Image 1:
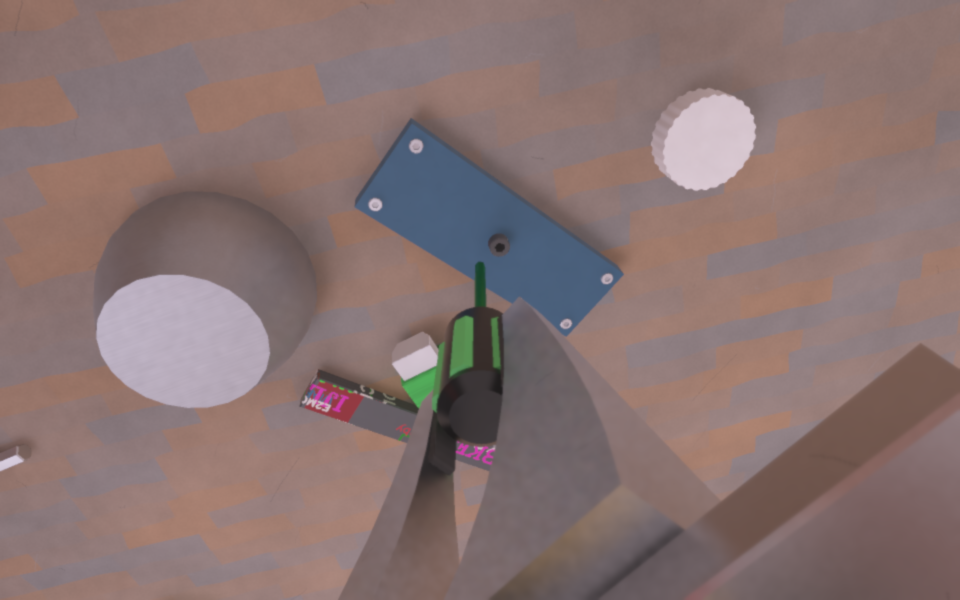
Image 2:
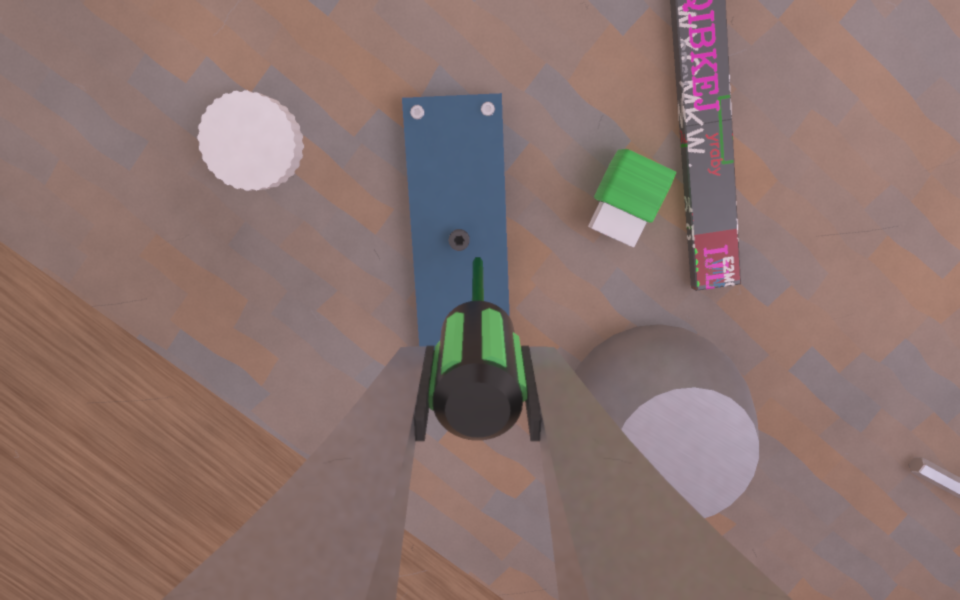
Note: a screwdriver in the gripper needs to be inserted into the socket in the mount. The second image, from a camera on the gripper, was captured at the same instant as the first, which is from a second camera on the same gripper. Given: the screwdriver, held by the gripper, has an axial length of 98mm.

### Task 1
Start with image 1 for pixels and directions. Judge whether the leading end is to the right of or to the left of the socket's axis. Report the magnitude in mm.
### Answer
left, 9.4 mm
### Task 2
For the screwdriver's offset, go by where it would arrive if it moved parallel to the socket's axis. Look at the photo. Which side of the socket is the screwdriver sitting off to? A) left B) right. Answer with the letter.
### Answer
A
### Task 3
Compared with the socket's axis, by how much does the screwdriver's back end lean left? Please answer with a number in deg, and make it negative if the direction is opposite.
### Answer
5.2
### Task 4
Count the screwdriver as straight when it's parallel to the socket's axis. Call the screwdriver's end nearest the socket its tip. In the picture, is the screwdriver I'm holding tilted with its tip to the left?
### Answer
No
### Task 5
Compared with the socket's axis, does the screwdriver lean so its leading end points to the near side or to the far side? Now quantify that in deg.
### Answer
far side, 9.3 deg
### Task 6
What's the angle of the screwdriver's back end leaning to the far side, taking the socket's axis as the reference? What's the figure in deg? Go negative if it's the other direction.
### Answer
-9.3
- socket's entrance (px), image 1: [500, 247]
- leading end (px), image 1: [480, 265]
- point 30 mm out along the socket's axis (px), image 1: [514, 284]
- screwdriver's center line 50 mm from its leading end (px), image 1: [480, 323]
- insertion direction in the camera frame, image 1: [-0.14, -0.50, 0.85]
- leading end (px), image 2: [477, 261]
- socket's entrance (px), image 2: [459, 240]
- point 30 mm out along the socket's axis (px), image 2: [456, 251]
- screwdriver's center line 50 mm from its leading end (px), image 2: [477, 318]
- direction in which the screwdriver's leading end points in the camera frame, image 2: [0.00, -0.39, 0.92]
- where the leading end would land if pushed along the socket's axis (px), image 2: [477, 256]
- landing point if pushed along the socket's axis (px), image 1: [476, 252]
